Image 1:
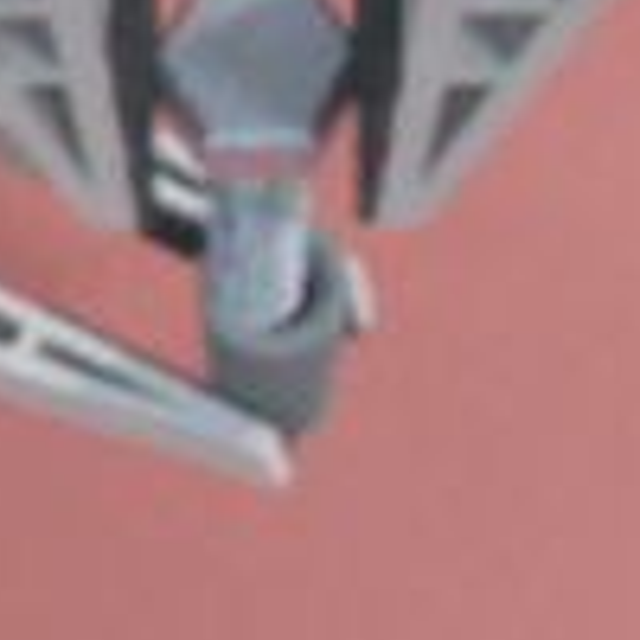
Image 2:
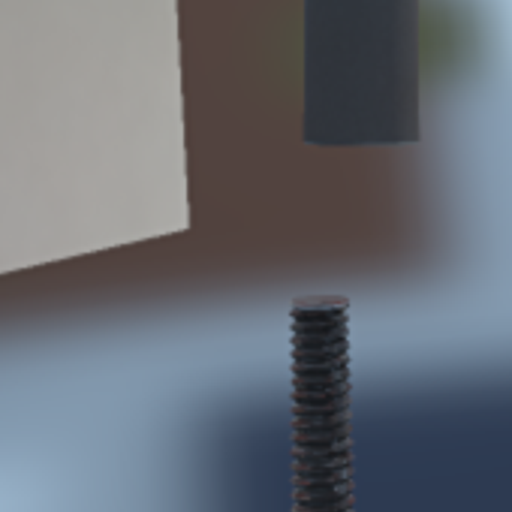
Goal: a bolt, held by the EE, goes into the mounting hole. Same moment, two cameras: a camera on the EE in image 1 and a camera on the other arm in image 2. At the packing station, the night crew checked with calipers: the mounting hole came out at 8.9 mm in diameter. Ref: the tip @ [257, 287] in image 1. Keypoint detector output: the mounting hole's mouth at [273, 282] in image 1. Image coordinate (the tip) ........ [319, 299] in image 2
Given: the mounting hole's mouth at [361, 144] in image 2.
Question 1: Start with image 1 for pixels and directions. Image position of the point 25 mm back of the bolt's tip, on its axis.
[256, 200]

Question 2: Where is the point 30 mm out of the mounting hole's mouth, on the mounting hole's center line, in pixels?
[275, 197]

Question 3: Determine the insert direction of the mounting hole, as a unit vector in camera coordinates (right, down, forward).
[0.00, 0.31, 0.95]

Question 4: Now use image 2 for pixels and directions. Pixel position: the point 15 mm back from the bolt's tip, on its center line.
[321, 425]

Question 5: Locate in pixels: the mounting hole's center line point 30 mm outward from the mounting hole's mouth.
[361, 388]

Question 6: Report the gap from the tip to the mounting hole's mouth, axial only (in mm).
19.5

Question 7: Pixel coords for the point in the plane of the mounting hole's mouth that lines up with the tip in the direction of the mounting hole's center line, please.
[320, 144]

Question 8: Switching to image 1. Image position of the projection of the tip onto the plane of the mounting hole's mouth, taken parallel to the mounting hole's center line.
[257, 334]

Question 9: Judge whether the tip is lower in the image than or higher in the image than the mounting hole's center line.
Lower

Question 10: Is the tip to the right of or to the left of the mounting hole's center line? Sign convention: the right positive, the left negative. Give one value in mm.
-1.6

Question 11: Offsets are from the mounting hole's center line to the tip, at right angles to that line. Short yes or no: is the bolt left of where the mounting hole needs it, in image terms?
Yes

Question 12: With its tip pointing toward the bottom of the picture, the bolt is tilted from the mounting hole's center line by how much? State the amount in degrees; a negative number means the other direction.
2

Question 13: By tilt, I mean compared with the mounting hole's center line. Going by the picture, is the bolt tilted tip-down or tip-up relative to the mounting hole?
tip-down
